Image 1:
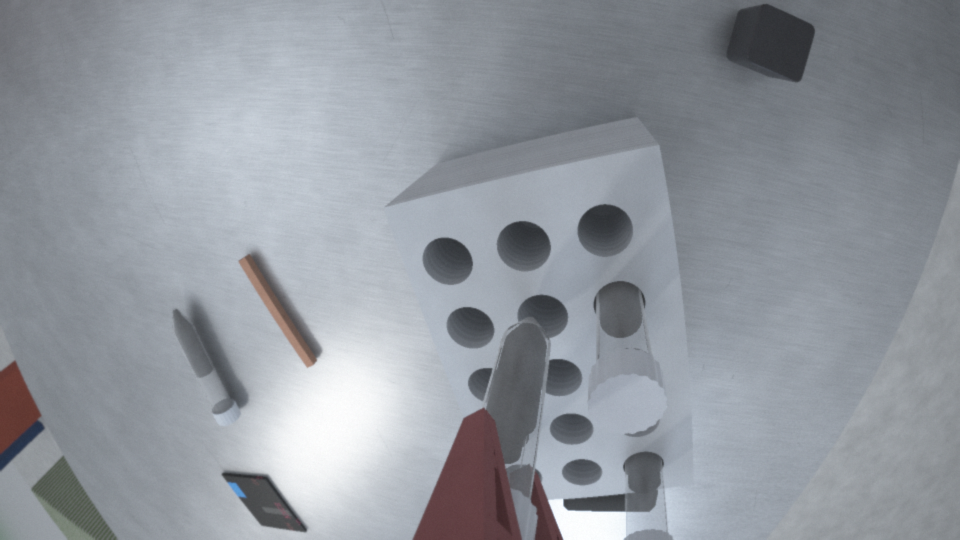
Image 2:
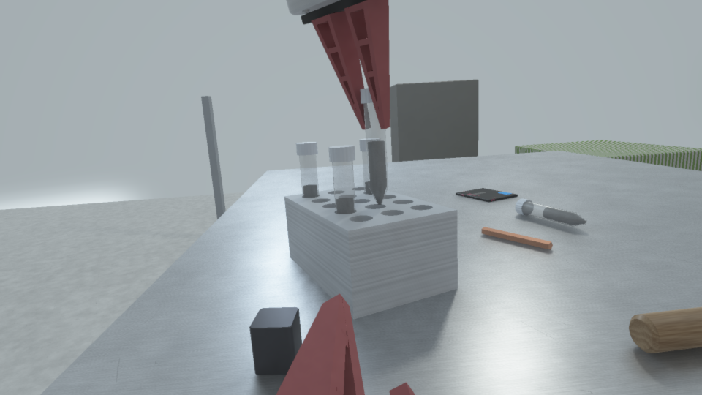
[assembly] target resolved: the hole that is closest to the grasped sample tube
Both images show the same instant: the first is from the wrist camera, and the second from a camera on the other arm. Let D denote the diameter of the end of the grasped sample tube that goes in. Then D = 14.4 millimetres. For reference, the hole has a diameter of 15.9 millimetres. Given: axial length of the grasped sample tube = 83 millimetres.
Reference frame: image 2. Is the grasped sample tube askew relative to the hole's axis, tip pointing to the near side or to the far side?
Far side

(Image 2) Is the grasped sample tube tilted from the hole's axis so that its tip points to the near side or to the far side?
Far side

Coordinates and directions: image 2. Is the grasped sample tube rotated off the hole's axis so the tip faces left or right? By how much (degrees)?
0.6° right

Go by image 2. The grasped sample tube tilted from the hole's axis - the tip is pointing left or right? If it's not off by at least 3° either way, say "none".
none

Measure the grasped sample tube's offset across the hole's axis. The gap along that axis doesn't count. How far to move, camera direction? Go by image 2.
2.1 mm toward the camera.

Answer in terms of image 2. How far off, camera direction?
2.1 mm too far from the camera.

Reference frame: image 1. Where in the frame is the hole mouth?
x=542, y=317

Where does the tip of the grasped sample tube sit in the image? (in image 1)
x=530, y=321

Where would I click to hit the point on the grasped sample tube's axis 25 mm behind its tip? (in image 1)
x=521, y=368

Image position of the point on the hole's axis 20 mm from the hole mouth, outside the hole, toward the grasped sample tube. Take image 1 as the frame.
x=536, y=354

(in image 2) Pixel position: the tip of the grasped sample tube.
x=379, y=204

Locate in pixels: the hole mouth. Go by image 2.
x=375, y=206

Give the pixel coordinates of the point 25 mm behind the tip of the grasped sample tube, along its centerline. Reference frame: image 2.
x=377, y=170

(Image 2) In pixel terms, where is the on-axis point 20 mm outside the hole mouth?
x=373, y=179

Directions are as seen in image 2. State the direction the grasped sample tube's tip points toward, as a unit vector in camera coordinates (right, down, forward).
[0.07, 0.97, 0.23]

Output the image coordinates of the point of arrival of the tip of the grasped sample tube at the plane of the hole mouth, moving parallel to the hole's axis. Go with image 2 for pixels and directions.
x=379, y=205

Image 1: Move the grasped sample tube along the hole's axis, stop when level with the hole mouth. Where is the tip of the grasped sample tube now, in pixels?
x=530, y=319

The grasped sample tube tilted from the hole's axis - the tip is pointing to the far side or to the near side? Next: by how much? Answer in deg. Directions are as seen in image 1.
1.5° to the far side
